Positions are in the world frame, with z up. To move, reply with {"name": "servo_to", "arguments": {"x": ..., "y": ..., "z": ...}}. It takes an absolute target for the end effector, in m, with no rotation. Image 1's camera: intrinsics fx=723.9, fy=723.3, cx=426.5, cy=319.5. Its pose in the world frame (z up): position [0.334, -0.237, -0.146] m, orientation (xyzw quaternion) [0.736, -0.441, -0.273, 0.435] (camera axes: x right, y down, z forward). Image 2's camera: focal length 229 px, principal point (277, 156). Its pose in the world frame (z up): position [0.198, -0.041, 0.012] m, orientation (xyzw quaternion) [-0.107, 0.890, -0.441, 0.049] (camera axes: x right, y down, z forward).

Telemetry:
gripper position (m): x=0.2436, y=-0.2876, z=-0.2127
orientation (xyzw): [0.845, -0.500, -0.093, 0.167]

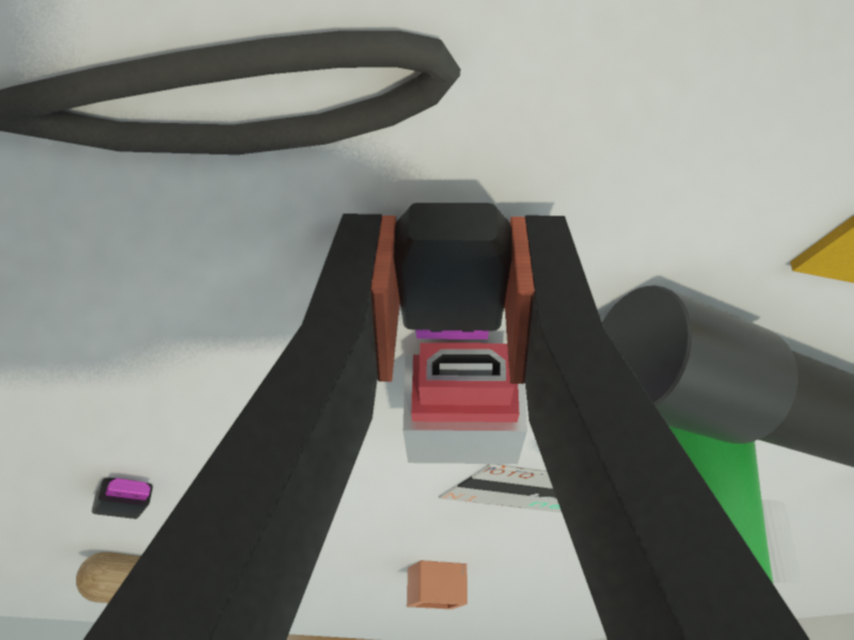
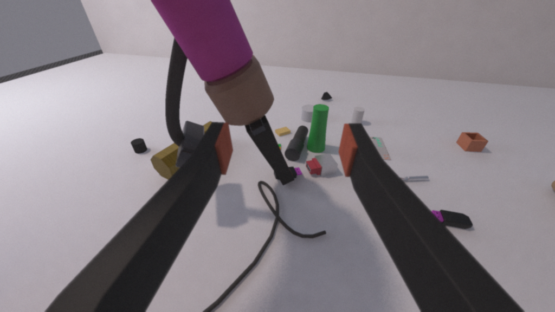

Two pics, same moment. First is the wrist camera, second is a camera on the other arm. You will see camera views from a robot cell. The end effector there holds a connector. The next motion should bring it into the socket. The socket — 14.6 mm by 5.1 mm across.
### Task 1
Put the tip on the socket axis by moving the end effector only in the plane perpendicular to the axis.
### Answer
{"name": "servo_to", "arguments": {"x": 0.2451, "y": -0.2903, "z": -0.2111}}
